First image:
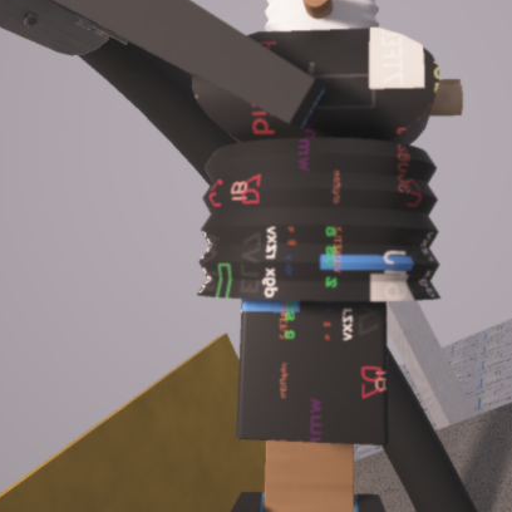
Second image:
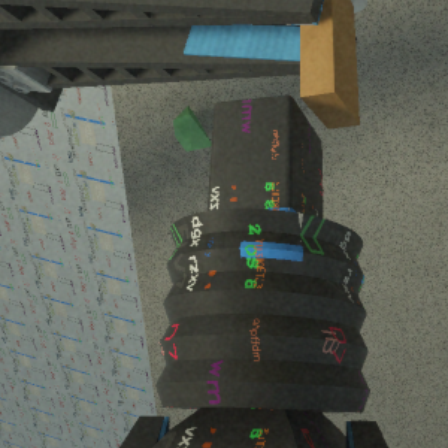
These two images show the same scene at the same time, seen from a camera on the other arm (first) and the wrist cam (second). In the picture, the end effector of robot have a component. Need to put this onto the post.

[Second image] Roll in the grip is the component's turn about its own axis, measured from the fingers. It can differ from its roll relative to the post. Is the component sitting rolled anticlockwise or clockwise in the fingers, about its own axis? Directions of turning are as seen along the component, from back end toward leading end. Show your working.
Across its leading end, its midline runs from [234, 126] to [308, 119]
Square in the fingers, that would run from [232, 122] to [309, 123]
So it's rolled about 16° anticlockwise
Answer: Anticlockwise
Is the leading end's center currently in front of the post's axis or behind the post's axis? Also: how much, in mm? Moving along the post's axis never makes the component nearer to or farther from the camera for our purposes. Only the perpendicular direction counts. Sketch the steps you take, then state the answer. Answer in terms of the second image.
The second image: leading end at [271, 123], post at [331, 111]
The first image: leading end at [316, 430], post at [311, 412]
Let g be the gap along the axis, d the offset away from the second image's camera, and s the offset to the right in the second image
s ≈ -12.5 mm
In the second image it looks 2.2 mm out along the axis: 0.92 g + 0.39 d + 0.02 s = 2.2
In the first image it looks 1.0 mm across the axis (right is positive): 0.93 d + 0.37 s = 1.0
Solving: g = 0.1 mm, d = 6.0 mm
Answer: Behind, 6.0 mm
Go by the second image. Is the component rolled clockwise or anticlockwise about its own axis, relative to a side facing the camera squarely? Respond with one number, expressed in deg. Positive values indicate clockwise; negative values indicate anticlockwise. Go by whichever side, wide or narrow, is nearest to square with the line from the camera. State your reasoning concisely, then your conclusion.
Across its leading end, its midline runs from [234, 126] to [308, 119]
Square to the camera, that would run from [232, 122] to [309, 124]
So it's rolled about 17° anticlockwise
Answer: -17
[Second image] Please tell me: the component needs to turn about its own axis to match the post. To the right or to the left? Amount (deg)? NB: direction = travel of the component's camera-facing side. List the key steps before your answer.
Across its leading end, its midline runs from [234, 126] to [308, 119]
Matched to the post, that would run from [236, 128] to [307, 118]
So it's rolled about 5° to the right
Answer: Left, 5 degrees
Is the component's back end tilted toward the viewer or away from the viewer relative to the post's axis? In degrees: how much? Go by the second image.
0 degrees
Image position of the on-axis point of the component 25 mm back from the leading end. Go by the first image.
[317, 292]
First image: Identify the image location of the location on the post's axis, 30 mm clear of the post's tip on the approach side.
[313, 267]
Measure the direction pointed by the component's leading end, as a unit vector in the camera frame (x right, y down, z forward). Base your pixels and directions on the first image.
[-0.01, 0.97, -0.22]
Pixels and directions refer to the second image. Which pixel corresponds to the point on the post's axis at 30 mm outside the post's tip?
[335, 265]
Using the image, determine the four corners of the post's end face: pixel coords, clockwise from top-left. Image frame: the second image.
[299, 97], [335, 92], [360, 125], [328, 129]
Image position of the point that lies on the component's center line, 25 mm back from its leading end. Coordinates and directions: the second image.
[268, 244]
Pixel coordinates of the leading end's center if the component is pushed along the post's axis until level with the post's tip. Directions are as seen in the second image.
[271, 122]
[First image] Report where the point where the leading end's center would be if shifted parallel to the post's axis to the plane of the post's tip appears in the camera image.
[315, 430]
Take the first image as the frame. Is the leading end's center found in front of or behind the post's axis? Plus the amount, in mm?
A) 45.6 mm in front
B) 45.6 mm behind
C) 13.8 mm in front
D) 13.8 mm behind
C
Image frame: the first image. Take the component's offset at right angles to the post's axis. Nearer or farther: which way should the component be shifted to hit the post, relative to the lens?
Farther
